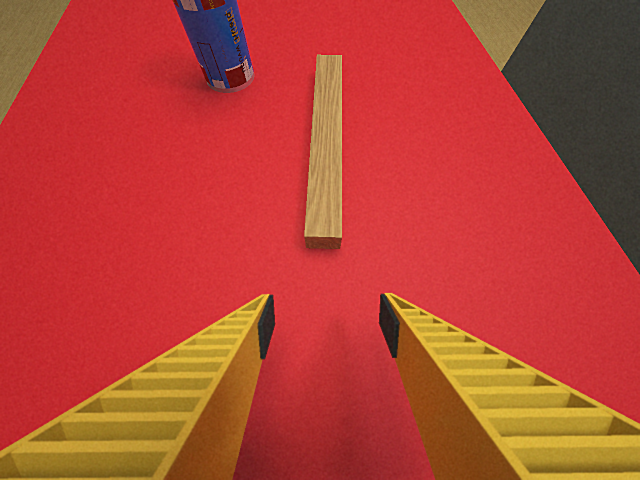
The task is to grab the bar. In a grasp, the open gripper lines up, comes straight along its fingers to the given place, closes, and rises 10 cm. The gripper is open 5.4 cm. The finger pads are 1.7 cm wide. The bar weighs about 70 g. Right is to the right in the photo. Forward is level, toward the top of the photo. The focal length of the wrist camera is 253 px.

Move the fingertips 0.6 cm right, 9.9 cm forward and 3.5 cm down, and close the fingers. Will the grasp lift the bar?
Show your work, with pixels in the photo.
Open fingertips: (299, 191) and (366, 190)
Their height above the table: 1.2 cm
Way in: clear.
The fingers overlap it by 2.0 cm from their tips.
Width at the pads: 2.6 cm
Once gripped, the pads press on it head-on.
Weight: about 70 g
Center of mass: (326, 137)
The pads can hold that.
Answer: Yes.
